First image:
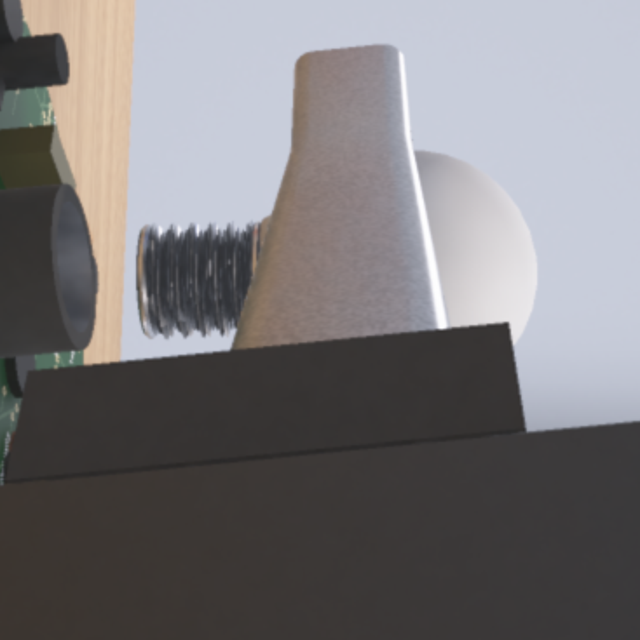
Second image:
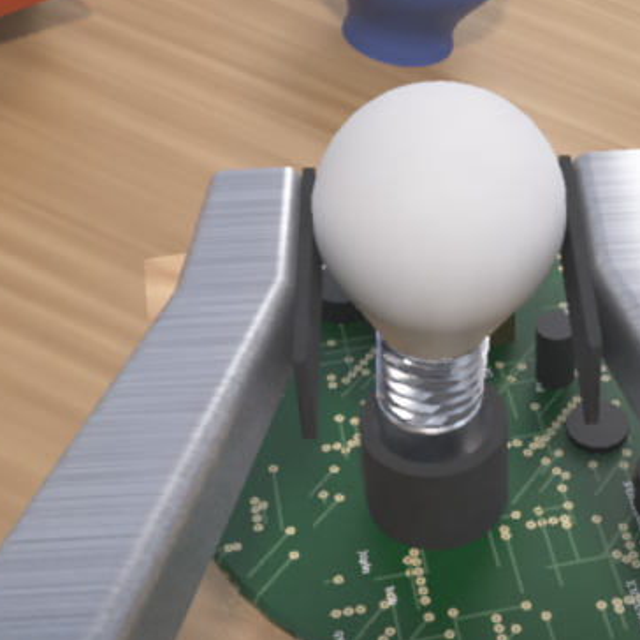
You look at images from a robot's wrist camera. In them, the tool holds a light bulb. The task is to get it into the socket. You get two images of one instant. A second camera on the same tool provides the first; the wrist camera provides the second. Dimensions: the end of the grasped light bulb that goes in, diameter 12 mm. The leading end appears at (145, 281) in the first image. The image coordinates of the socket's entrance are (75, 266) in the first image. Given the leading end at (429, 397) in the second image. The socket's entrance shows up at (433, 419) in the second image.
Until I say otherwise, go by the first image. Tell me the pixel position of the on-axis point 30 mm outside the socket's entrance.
(366, 239)

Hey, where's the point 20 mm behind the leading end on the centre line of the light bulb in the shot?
(344, 276)

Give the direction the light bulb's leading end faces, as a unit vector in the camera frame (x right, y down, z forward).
[-1.00, 0.03, -0.01]

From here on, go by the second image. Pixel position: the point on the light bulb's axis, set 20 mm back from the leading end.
(436, 261)

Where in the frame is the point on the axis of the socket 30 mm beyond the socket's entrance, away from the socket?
(422, 218)

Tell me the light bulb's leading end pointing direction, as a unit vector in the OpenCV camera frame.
[-0.05, 0.75, 0.66]

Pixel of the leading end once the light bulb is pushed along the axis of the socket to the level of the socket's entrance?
(432, 443)

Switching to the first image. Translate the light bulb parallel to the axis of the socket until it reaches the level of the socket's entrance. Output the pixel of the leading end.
(69, 288)

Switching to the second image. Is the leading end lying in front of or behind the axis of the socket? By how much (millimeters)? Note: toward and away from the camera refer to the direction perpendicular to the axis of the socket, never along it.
3.7 mm in front

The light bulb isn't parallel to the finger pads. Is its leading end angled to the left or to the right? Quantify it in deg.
4° left

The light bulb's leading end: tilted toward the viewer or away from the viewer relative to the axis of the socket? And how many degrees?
1° away

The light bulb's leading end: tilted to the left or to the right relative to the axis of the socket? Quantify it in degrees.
4° left

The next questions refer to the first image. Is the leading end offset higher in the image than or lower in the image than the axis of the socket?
Lower

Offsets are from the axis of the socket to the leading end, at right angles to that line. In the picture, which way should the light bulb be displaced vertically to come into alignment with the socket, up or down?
Up
